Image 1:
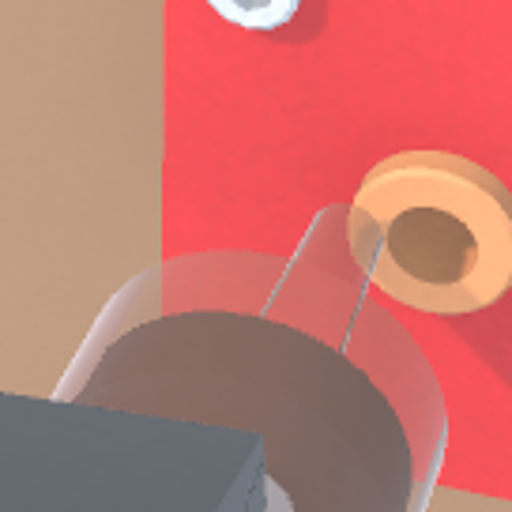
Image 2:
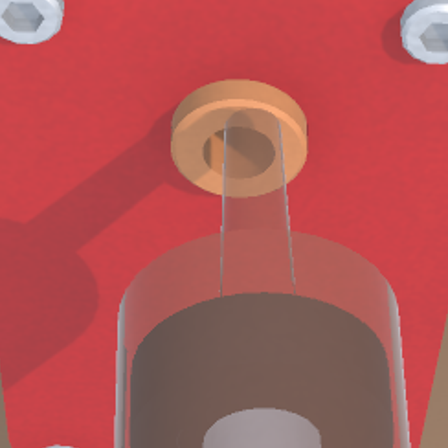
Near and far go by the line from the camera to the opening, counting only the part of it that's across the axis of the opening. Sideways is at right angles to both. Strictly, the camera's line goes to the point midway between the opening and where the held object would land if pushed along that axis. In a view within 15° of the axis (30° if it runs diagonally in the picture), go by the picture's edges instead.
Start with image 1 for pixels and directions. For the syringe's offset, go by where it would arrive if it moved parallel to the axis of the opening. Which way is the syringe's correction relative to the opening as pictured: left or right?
Right
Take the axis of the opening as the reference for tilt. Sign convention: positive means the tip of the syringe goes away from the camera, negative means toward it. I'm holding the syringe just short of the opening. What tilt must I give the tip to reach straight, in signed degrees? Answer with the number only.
-2
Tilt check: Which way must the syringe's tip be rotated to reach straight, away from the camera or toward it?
The tip must be rotated 2° toward the camera.
